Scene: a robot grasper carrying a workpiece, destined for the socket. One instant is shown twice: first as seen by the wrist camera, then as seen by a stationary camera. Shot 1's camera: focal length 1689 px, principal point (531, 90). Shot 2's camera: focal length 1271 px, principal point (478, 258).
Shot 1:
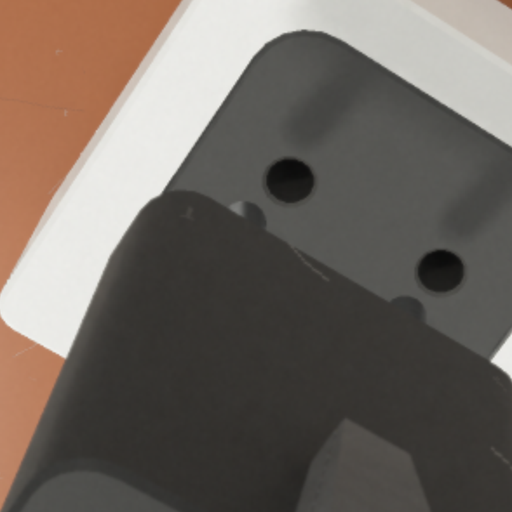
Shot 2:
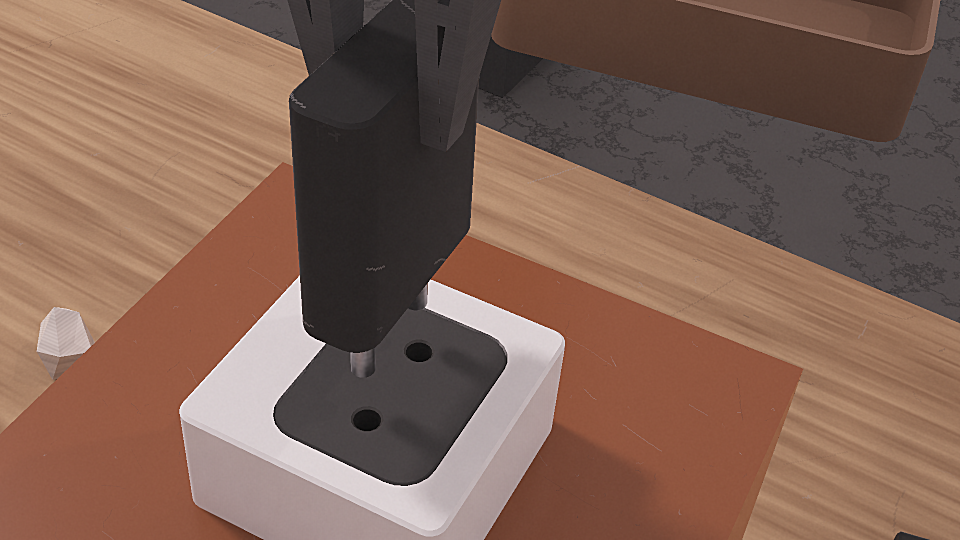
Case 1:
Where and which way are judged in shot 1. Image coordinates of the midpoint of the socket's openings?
(366, 228)

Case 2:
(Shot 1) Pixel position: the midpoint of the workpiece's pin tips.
(325, 266)

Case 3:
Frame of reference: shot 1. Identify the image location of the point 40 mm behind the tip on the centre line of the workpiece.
(296, 480)

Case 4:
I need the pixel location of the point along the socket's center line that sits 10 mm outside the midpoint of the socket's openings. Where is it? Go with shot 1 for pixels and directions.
(364, 266)

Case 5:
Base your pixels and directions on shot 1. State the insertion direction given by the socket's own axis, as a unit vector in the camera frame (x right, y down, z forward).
[-0.07, -0.31, 0.95]

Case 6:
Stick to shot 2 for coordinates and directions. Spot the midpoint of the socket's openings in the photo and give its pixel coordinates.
(393, 383)

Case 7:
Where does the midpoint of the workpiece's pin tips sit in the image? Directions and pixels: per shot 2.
(390, 336)

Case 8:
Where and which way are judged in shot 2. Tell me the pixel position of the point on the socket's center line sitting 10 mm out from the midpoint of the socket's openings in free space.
(394, 347)

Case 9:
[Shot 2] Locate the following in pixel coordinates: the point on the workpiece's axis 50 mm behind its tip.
(391, 112)

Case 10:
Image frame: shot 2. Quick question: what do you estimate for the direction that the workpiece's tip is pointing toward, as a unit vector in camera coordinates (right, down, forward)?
[-0.05, 0.73, 0.68]

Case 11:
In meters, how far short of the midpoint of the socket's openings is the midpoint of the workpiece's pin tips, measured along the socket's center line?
0.0087 m

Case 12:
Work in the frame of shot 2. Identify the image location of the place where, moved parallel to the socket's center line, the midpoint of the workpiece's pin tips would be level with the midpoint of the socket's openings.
(389, 368)

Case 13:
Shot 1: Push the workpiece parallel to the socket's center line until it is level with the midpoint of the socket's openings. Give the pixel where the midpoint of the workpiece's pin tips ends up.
(329, 233)

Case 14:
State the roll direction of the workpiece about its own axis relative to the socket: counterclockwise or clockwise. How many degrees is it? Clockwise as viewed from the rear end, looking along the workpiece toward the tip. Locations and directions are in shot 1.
Counterclockwise, 0.3 deg

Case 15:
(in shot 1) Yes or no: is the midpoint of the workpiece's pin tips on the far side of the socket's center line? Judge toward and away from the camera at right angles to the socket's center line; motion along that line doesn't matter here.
Yes

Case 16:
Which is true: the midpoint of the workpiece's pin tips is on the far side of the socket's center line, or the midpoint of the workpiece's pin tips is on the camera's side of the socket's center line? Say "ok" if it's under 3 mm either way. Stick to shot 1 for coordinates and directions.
ok

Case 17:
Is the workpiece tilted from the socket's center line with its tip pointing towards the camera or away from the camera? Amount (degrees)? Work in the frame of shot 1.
Towards, 0.8 deg

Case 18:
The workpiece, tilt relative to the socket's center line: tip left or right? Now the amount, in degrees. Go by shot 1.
Right, 0.5 deg
